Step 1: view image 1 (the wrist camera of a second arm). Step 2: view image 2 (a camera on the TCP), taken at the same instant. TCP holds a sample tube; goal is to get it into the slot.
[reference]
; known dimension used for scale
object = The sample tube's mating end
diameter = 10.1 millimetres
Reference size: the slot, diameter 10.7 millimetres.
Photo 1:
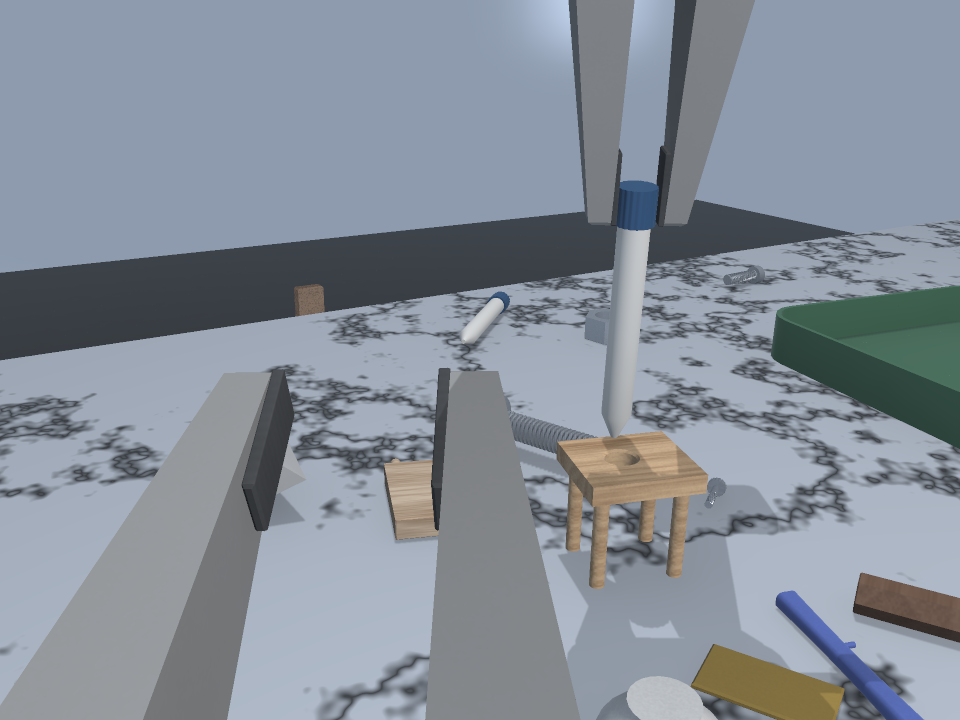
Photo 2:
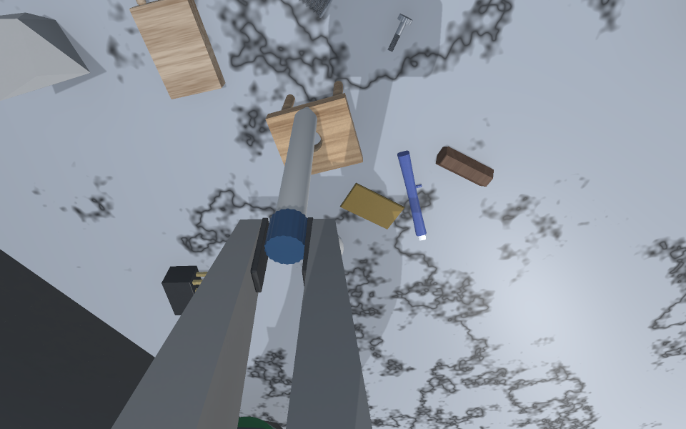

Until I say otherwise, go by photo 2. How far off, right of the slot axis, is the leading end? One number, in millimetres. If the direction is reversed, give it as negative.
-4.1
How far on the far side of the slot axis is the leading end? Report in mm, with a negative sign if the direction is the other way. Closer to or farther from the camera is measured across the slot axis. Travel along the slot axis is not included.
-15.2
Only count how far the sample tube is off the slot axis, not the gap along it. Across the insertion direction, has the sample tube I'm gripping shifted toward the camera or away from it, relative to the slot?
It has shifted toward the camera.
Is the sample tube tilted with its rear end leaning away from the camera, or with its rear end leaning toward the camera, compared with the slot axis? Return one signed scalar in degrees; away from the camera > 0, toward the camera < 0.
6.9
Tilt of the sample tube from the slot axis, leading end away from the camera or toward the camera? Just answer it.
Toward
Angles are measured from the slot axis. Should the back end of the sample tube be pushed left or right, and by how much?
Left, 1.8°
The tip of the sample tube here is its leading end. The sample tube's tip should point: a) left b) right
b
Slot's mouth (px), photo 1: (620, 457)
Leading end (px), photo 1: (614, 435)
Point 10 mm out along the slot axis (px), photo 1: (622, 429)
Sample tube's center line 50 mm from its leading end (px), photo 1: (626, 301)
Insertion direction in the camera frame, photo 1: [-0.01, 0.94, 0.34]
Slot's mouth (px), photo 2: (309, 141)
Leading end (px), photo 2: (307, 109)
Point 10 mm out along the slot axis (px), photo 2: (308, 150)
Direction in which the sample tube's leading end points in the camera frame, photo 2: [0.01, -0.67, 0.74]
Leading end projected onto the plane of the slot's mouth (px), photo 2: (307, 109)
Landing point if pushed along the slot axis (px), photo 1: (614, 436)
